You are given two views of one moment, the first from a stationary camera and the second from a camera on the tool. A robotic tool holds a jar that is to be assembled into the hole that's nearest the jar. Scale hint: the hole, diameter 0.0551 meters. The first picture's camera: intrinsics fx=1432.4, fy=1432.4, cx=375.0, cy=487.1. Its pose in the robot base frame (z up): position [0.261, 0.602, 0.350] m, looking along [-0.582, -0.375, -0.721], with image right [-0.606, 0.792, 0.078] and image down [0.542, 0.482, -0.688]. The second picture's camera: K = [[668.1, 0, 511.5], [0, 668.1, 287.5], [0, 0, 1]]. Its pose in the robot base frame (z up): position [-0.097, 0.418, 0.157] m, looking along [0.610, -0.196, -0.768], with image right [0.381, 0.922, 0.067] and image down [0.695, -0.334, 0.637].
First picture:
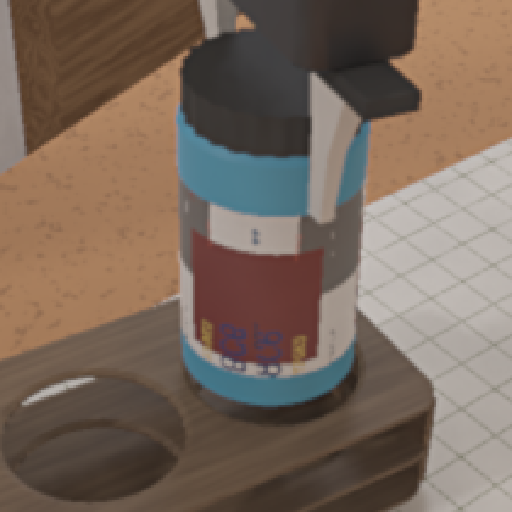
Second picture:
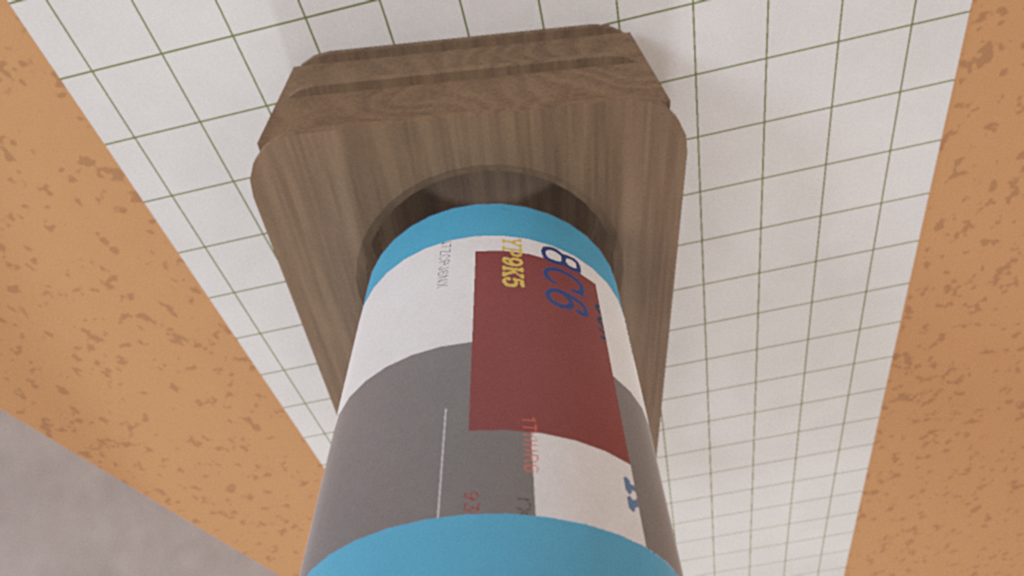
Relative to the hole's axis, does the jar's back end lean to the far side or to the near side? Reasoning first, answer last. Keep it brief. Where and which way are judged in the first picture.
Leading end at (268, 354)
50 mm back along its center line: (271, 221)
If it were straight, that would be at (272, 225)
The difference has a component of 5.0 px to the far side
At about 2.04 px/mm, that's 5.0 / 2.04 = 2.5 mm
Its back end leans asin(2.5 / 50) = 3° that way, so its leading end points to the near side
Answer: Far side

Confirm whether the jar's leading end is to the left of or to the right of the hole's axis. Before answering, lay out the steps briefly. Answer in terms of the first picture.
Leading end at (268, 354), hole at (274, 364)
Gap along the axis ≈ 4.9 mm
Pushed straight in, it lands at (267, 366)
Its miss has a component of 6.6 px left
Scale that way ≈ 3.12 px/mm
Offset = 6.6 / 3.12 = 2.1 mm
Answer: Left

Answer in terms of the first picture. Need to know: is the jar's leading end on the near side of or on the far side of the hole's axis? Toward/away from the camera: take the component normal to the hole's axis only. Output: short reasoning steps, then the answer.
The first picture: leading end at (268, 354), hole at (274, 364)
The second picture: leading end at (493, 304), hole at (491, 282)
Let g be the gap along the axis, d the offset away from the first picture's camera, and s the offset to the right in the first picture
s ≈ -2.1 mm
In the first picture it looks 2.9 mm out along the axis: 0.75 g + 0.66 d = 2.9
In the second picture it looks 5.0 mm out along the axis: 0.63 g - 0.39 d - 0.67 s = 5.0
Solving: g = 4.9 mm, d = -1.2 mm
Answer: Near side

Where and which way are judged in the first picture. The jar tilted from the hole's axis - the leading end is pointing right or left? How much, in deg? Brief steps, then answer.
Leading end at (268, 354)
50 mm back along its center line: (271, 221)
If it were straight, that would be at (272, 225)
The difference has a component of 1.0 px left
At about 3.42 px/mm, that's 1.0 / 3.42 = 0.3 mm
Its back end leans asin(0.3 / 50) = 0° that way
Answer: 0°
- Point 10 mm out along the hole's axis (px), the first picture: (275, 340)
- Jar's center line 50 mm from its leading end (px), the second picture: (492, 505)
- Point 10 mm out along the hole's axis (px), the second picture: (493, 312)
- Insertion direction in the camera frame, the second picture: [-0.07, -0.64, 0.77]
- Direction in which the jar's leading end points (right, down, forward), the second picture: [-0.02, -0.62, 0.78]
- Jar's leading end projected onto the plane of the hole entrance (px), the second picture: (492, 290)

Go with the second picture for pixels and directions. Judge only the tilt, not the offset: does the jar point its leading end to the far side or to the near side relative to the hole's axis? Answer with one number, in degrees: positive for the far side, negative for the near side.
1
